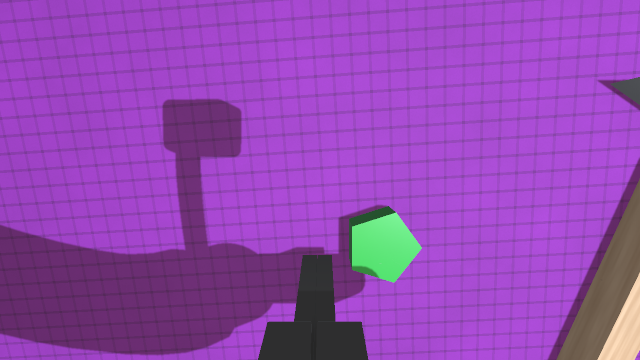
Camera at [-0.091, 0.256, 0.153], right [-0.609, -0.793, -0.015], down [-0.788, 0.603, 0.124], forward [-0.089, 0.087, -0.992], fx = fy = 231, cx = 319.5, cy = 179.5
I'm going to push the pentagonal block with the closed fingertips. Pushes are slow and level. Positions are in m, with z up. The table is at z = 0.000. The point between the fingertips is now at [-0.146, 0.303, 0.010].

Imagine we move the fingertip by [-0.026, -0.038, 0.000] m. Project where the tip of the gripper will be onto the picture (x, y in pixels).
[388, 259]

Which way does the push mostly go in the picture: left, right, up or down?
right

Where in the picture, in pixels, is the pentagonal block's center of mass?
[379, 242]

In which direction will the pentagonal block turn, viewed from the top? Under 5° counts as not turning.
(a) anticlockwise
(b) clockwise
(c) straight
a

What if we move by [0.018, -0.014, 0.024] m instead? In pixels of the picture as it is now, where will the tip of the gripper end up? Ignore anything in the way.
[317, 244]
